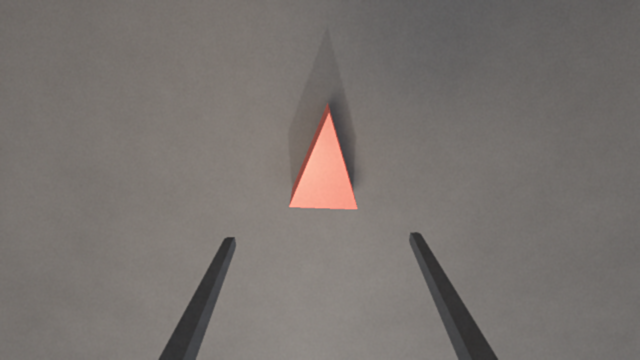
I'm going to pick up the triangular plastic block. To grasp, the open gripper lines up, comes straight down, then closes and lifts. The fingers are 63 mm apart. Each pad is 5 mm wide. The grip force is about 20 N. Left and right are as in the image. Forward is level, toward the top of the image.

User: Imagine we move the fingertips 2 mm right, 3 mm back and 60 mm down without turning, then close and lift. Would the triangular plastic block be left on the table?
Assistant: Yes

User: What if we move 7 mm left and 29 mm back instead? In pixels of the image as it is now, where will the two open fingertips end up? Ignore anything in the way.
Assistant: (227, 298) and (381, 294)

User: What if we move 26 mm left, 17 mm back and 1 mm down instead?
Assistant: (174, 274) and (336, 270)

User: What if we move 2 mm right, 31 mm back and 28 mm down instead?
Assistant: (261, 255) and (389, 251)

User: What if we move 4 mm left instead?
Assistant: (223, 240) and (397, 236)

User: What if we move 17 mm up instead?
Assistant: (222, 275) and (424, 270)

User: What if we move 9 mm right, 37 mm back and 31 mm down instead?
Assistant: (276, 260) and (399, 257)

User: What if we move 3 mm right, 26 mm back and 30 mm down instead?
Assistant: (264, 244) and (392, 240)
